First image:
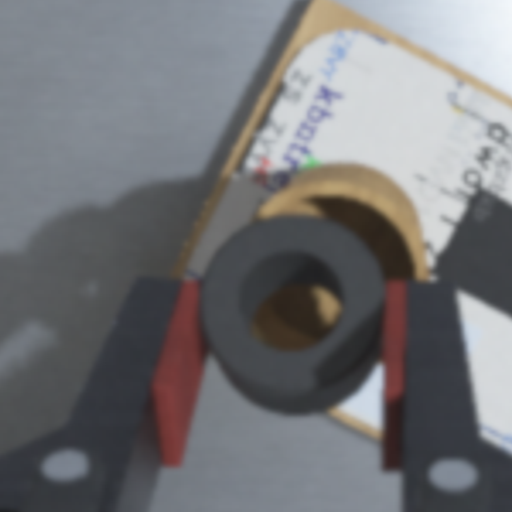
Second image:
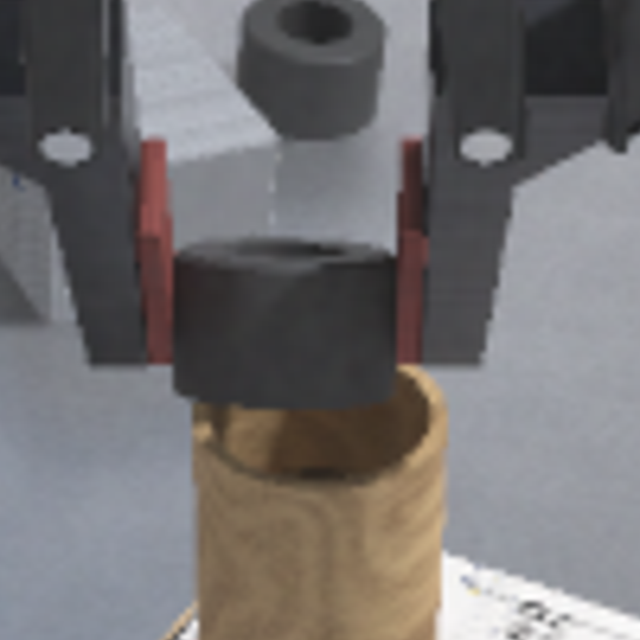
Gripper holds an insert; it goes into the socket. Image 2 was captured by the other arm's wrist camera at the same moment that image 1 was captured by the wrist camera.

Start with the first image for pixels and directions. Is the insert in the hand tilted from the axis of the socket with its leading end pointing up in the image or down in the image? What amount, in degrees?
Down, 26°
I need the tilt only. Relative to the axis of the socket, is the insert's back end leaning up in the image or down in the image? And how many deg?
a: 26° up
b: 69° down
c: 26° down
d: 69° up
a
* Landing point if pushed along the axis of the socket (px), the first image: (302, 321)
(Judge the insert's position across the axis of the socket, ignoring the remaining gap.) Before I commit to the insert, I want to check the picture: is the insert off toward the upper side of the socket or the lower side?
It's off toward the lower side in the picture.
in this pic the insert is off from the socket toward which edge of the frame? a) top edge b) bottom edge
b
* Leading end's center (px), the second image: (283, 390)
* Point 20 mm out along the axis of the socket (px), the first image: (320, 307)
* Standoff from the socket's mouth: 6.9 mm
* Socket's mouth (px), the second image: (319, 411)
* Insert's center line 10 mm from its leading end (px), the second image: (285, 297)
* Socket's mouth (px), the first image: (329, 281)
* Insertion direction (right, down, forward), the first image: [0.01, -0.20, 0.98]
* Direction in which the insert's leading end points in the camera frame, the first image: [0.00, 0.25, 0.97]
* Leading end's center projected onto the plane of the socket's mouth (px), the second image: (283, 442)
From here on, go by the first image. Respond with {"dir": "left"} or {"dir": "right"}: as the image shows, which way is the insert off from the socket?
{"dir": "left"}
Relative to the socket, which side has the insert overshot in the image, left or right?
Left
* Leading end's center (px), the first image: (298, 330)
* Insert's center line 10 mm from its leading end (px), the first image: (293, 311)
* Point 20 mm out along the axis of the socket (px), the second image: (320, 257)
